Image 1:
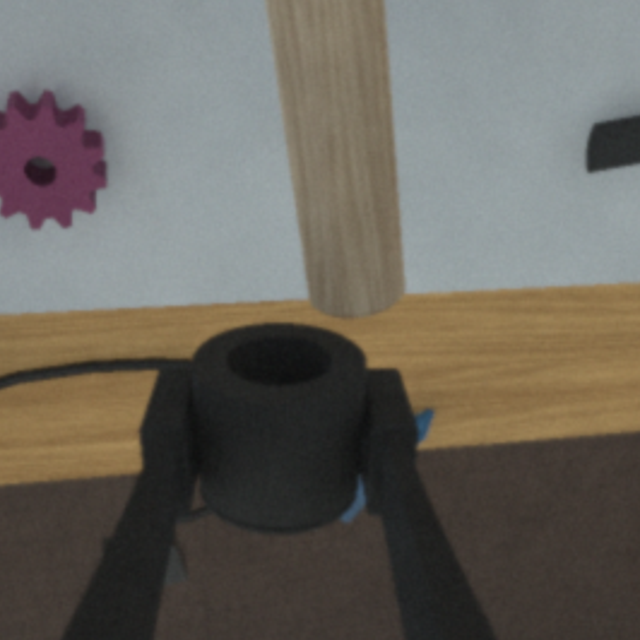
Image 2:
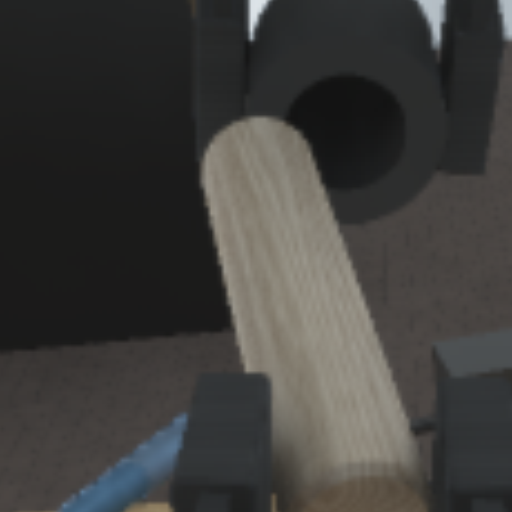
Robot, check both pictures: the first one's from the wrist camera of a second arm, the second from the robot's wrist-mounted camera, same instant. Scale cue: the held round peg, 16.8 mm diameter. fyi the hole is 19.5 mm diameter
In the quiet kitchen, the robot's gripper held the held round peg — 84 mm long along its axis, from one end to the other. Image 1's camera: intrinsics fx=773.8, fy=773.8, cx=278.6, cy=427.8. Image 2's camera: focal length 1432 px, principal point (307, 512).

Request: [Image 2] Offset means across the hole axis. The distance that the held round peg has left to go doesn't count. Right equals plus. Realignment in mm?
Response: 13.6 mm
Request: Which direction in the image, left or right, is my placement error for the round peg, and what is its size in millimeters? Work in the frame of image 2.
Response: Left, 13.6 mm
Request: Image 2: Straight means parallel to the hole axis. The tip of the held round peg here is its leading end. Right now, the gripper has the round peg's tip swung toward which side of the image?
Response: Left
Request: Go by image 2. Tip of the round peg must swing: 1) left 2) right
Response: 2
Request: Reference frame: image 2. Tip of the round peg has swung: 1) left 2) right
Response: 1
